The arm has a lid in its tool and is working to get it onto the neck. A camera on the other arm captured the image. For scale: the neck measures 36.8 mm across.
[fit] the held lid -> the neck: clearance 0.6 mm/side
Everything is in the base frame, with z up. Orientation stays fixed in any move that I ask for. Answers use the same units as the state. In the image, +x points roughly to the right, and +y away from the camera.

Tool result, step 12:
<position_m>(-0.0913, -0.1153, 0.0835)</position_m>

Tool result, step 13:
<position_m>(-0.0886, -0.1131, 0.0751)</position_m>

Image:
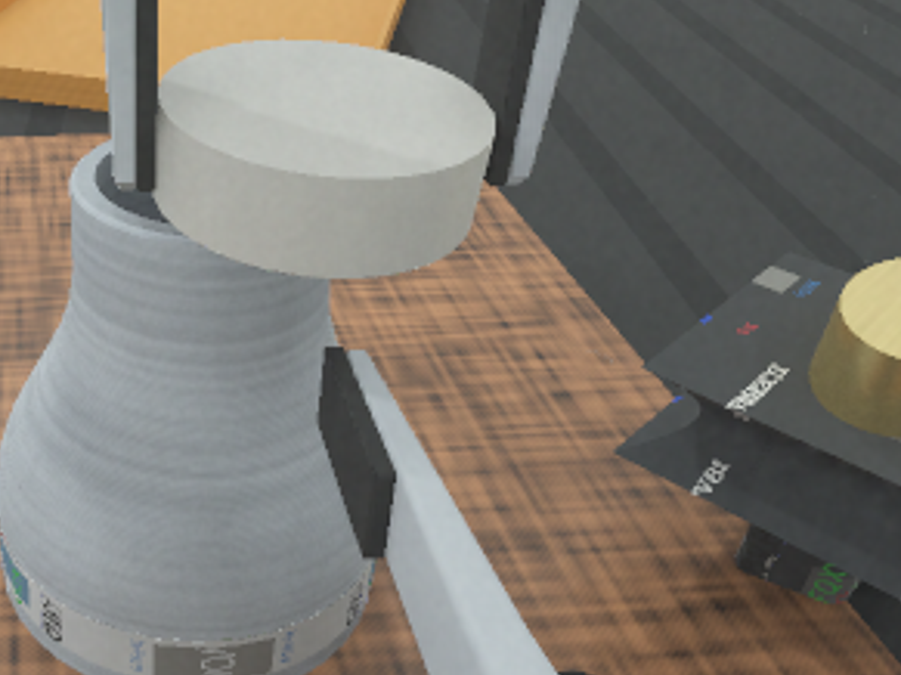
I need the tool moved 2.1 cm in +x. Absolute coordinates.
(-0.0676, -0.1131, 0.0751)

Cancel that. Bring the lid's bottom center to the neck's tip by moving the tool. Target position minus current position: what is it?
(-0.0134, 0.0072, -0.0011)
